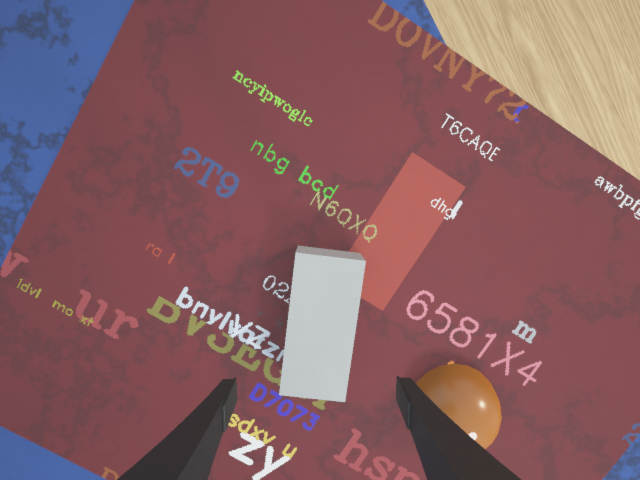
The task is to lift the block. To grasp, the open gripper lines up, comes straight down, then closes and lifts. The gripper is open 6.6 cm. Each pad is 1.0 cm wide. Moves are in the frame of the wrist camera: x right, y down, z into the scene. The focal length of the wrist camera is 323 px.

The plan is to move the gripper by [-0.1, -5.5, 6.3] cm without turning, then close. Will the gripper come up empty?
No.

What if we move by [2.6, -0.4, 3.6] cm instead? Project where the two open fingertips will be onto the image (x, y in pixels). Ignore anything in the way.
[303, 349] and [428, 348]

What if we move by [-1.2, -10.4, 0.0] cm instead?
[209, 137] and [368, 136]

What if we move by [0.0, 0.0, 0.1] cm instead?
[237, 387] and [395, 386]

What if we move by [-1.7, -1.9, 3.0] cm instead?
[219, 324] and [349, 323]

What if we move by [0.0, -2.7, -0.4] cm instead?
[234, 326] and [398, 325]

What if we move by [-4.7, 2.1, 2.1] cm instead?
[149, 412] and [287, 411]
